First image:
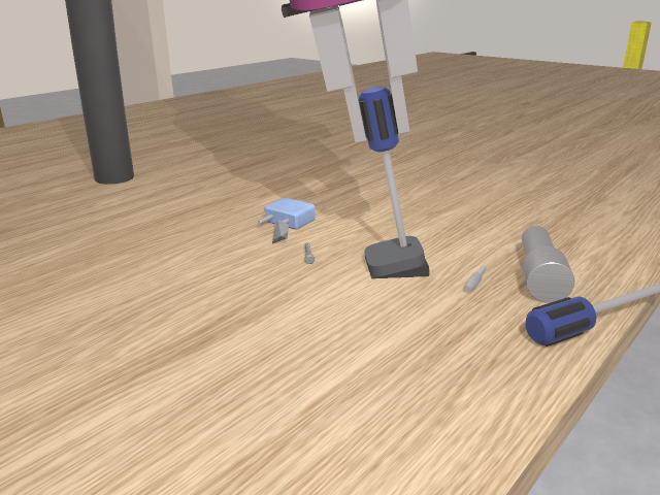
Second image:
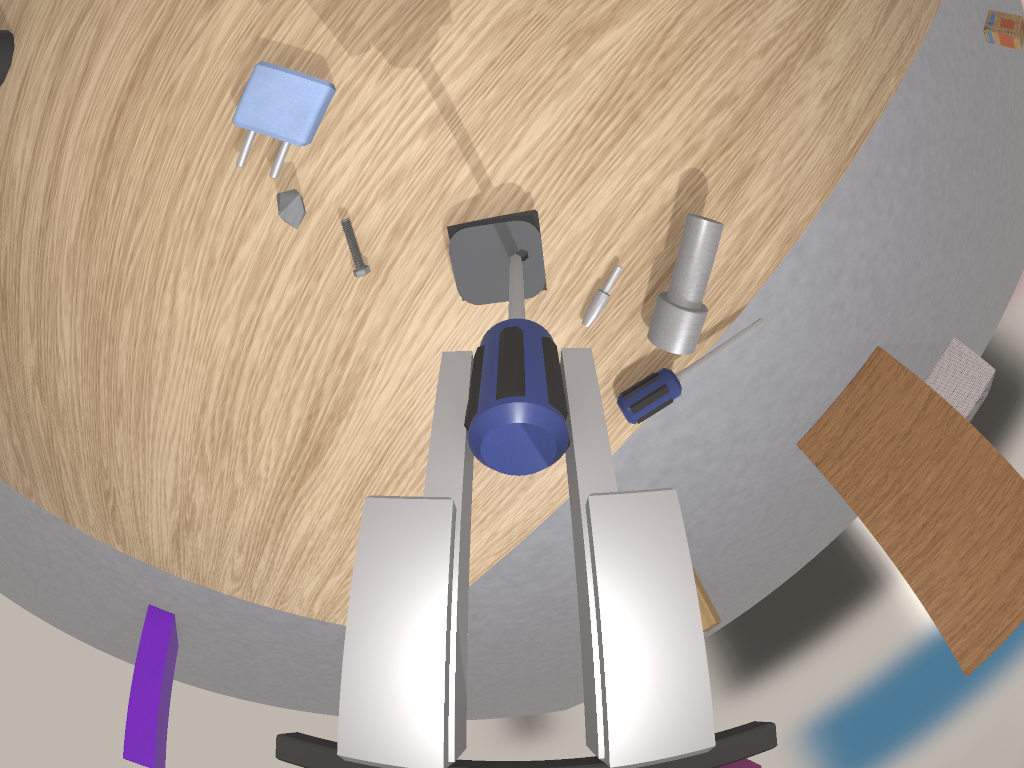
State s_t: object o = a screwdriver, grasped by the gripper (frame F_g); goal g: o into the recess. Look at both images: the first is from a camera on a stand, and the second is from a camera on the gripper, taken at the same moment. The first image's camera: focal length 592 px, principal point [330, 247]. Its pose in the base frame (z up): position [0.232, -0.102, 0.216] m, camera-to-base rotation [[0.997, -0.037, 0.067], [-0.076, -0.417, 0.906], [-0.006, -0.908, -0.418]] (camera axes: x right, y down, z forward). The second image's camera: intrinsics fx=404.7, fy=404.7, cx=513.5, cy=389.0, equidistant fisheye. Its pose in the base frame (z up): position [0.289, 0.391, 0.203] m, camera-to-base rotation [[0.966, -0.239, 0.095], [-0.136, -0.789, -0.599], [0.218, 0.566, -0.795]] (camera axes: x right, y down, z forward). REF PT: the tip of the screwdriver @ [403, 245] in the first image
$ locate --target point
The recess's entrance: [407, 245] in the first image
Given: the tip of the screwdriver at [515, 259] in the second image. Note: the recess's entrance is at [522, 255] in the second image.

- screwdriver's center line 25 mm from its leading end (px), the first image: [398, 217]
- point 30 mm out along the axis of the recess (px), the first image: [401, 211]
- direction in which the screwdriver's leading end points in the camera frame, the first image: [0.22, 0.88, 0.42]
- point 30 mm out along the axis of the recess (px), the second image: [523, 277]
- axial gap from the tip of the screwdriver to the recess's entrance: 1.0 mm
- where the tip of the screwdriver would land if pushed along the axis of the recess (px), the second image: [515, 258]
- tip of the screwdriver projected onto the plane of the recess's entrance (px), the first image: [404, 246]
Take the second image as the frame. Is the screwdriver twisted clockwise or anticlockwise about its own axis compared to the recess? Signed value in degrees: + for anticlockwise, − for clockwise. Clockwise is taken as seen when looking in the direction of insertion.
-6
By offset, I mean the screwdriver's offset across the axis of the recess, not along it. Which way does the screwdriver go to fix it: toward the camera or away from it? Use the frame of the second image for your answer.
Toward the camera, 1.6 mm.
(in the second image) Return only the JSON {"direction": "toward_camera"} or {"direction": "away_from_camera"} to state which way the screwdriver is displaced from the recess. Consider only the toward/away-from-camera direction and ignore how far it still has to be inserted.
{"direction": "away_from_camera"}
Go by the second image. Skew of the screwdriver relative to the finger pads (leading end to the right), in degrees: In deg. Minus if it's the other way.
0
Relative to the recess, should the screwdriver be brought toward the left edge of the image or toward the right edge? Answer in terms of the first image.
It should be brought toward the right edge.
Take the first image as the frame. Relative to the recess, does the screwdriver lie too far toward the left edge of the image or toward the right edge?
It lies too far toward the left edge.
